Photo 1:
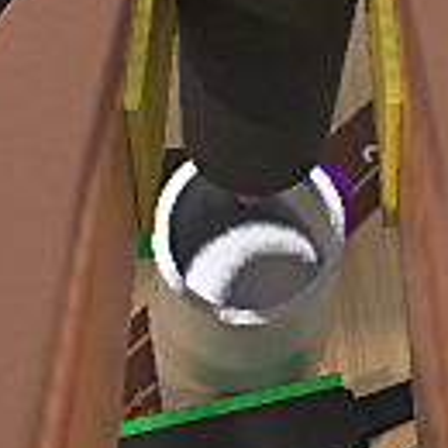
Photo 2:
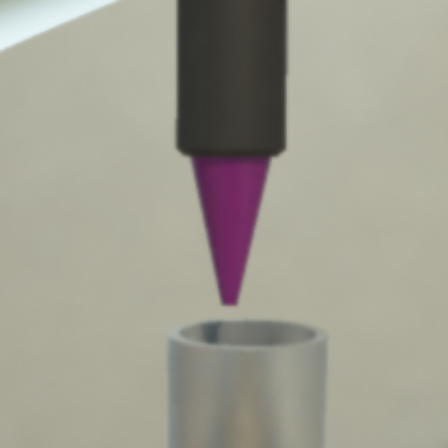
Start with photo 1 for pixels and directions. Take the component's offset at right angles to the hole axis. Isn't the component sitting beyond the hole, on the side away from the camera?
Yes
